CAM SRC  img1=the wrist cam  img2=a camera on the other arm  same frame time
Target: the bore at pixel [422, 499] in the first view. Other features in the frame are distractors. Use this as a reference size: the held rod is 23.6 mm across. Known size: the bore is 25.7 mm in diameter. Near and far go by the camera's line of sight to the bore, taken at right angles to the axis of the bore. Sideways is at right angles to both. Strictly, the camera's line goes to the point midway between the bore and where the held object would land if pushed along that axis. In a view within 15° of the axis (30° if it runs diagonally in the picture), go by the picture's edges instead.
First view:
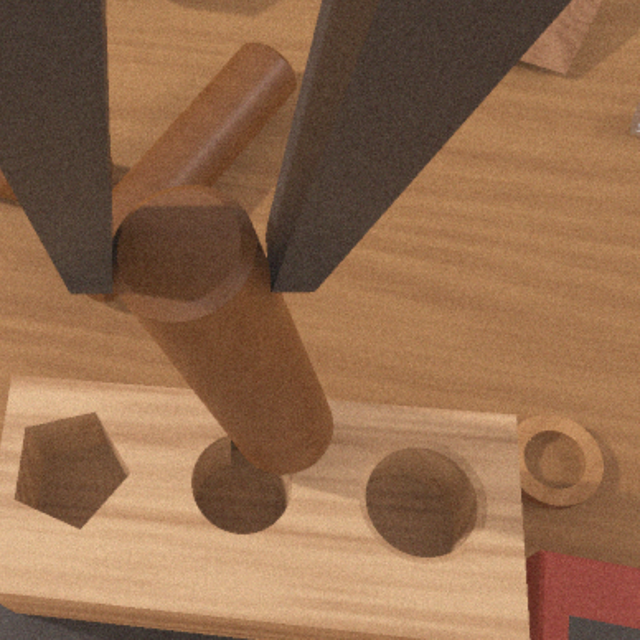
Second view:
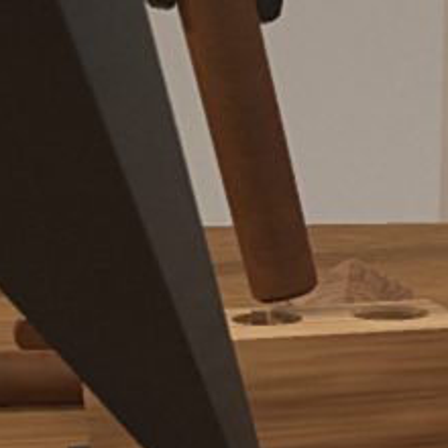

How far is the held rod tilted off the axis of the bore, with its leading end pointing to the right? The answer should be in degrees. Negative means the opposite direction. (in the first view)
11
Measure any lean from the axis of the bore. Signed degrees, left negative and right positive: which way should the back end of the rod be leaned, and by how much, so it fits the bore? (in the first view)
+11°
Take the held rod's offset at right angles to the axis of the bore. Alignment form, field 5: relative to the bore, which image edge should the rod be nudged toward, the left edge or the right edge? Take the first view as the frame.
Right edge
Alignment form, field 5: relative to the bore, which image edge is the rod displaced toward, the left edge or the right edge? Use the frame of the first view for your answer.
Left edge
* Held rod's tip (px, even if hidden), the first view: x=284, y=427
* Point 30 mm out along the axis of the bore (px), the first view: x=447, y=469
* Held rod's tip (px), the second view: x=286, y=294
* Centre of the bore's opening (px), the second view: x=388, y=312
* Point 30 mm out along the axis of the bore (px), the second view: x=388, y=222
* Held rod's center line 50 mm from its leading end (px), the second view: x=250, y=143
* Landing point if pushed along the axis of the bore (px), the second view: x=287, y=310
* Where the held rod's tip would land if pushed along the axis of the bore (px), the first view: x=283, y=433
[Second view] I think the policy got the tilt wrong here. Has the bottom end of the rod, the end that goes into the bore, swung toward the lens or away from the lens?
away
